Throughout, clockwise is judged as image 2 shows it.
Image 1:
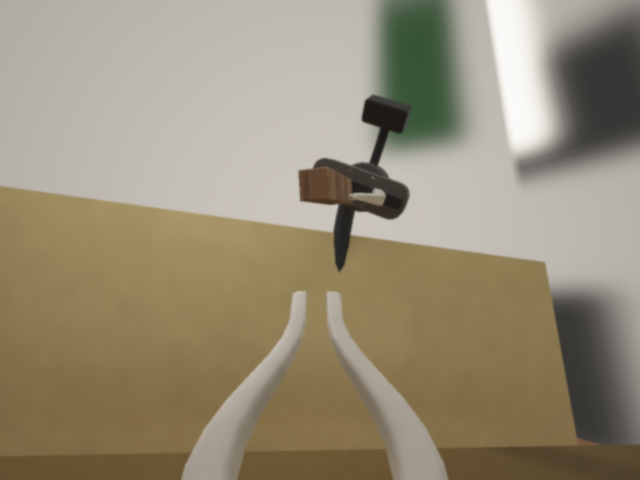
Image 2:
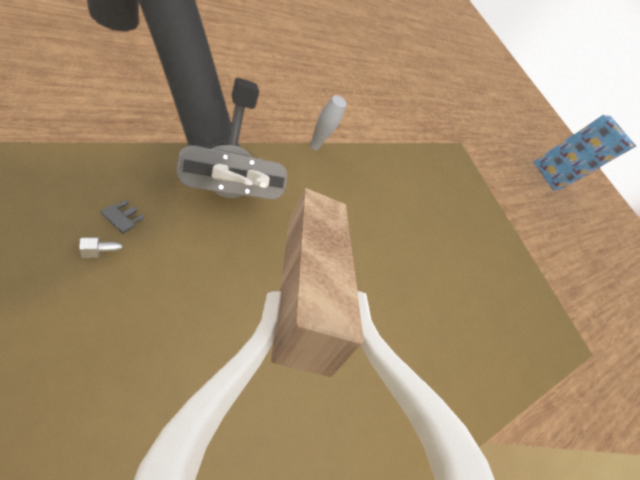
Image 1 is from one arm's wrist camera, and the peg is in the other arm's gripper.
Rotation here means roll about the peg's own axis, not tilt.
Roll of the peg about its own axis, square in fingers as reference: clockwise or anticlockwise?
Clockwise
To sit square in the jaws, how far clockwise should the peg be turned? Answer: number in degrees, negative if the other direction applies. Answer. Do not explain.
-24
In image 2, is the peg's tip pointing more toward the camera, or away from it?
Away
